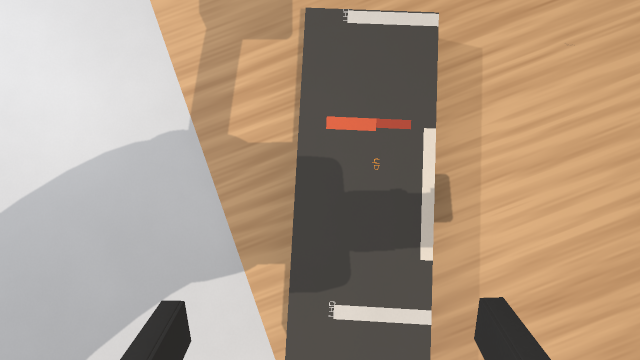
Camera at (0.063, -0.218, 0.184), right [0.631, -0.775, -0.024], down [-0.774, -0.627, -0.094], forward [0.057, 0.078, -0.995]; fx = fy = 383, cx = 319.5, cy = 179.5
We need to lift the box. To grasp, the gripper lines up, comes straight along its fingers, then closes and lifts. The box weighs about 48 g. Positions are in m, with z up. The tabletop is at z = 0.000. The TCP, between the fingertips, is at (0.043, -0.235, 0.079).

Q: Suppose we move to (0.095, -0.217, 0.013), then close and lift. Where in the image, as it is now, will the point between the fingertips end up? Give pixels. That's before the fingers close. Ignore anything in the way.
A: (373, 159)

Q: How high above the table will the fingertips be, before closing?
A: 0.013 m

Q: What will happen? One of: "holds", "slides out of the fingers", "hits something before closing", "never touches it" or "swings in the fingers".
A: holds
